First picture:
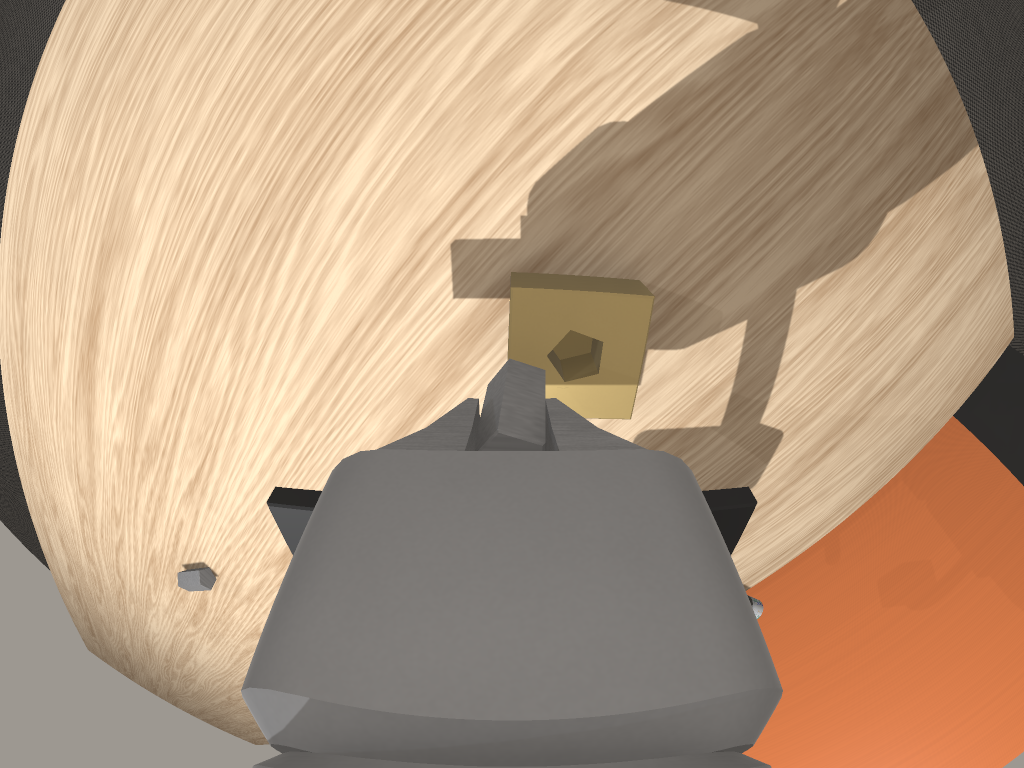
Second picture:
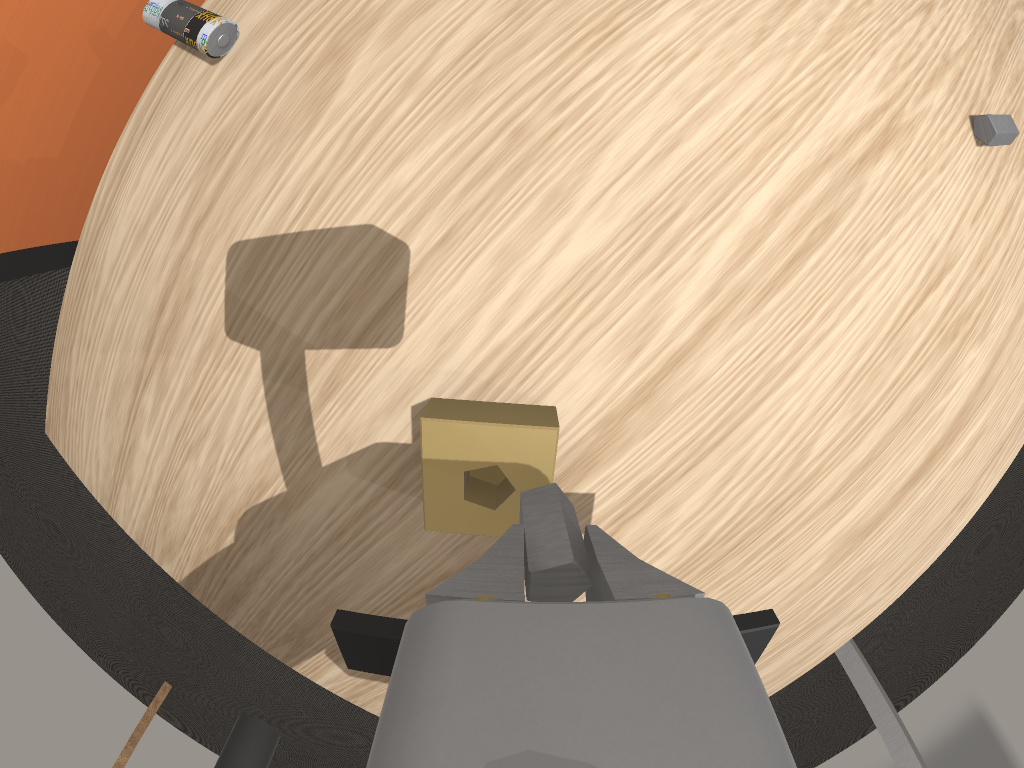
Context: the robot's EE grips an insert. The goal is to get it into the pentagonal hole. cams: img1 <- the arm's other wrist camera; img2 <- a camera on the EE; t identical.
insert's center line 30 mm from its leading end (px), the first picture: [513, 441]
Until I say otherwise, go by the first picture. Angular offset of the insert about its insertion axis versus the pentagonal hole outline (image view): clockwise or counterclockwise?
counterclockwise
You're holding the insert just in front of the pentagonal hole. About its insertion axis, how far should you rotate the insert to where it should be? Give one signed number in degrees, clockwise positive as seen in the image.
+2°
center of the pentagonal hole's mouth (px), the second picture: [487, 487]
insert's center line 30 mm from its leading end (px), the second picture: [554, 565]
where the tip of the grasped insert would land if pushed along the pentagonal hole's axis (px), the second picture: [542, 483]
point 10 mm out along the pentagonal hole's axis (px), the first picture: [581, 370]
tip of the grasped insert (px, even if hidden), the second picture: [544, 505]
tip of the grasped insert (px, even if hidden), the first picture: [519, 384]
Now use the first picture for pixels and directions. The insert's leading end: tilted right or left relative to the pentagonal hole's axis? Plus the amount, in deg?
right, 4 degrees
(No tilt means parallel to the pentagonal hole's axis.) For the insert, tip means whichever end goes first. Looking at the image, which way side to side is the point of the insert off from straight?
Right
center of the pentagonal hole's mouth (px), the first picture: [577, 357]
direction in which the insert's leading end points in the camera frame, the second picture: [-0.04, -0.33, 0.94]
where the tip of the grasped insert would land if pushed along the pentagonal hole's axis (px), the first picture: [518, 364]
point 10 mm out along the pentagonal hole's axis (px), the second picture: [484, 503]
